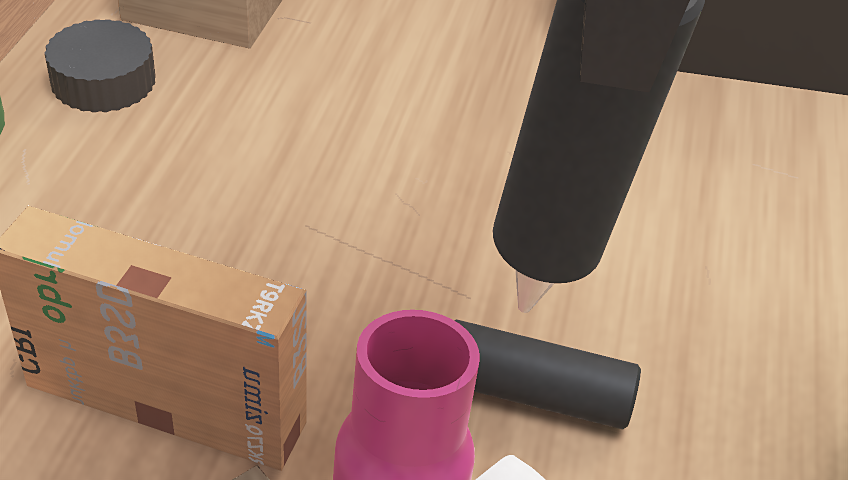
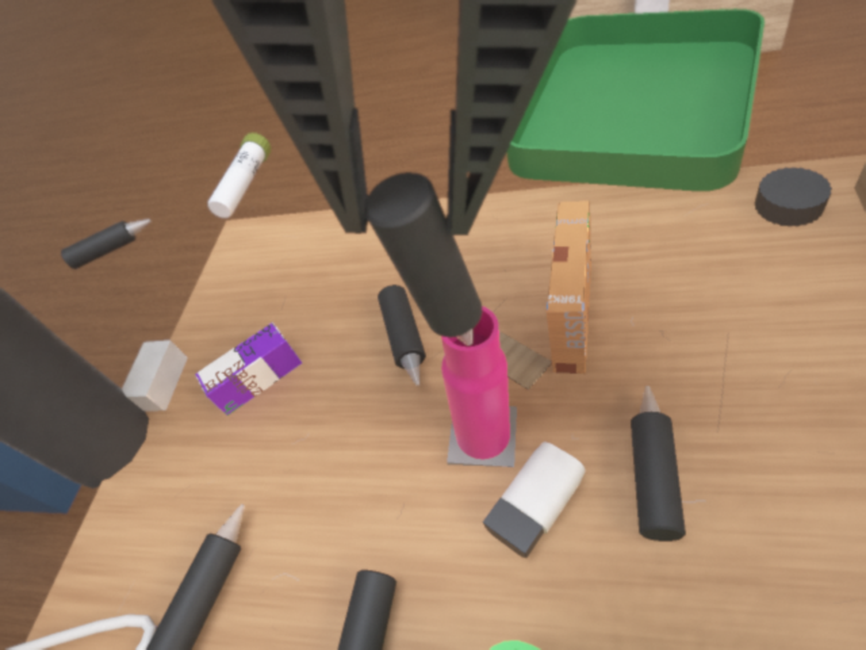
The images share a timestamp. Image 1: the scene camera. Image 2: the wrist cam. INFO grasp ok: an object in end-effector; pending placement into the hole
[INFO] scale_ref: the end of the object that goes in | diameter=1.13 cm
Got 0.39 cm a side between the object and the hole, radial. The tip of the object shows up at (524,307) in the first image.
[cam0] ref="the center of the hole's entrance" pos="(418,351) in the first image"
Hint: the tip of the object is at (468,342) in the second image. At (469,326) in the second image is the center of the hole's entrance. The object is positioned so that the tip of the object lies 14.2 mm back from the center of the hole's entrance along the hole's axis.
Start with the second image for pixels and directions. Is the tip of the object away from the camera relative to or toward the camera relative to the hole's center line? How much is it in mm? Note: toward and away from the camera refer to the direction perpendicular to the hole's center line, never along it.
17.5 mm toward

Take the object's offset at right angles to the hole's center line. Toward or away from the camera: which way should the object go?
Away from the camera

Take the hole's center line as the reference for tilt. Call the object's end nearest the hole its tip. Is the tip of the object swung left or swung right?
It's swung right.

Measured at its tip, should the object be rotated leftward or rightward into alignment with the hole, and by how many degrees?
Leftward, 10°

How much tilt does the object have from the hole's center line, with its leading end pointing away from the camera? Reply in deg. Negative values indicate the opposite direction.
3
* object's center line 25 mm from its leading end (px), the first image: (556,214)
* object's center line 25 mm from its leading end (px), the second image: (449,302)
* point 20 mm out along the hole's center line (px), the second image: (464,293)
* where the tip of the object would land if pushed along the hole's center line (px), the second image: (471,364)
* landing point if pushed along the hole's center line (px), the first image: (512,364)

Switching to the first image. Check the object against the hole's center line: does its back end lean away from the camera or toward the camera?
toward

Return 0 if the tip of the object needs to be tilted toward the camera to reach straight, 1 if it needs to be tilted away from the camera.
0
